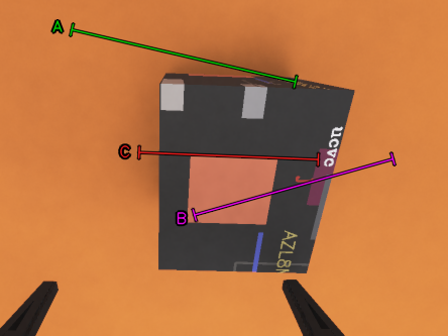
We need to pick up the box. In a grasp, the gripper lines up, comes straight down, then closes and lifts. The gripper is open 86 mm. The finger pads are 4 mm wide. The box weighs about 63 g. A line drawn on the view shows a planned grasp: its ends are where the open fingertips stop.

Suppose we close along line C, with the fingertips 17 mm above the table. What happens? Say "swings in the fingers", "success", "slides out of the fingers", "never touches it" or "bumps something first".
success
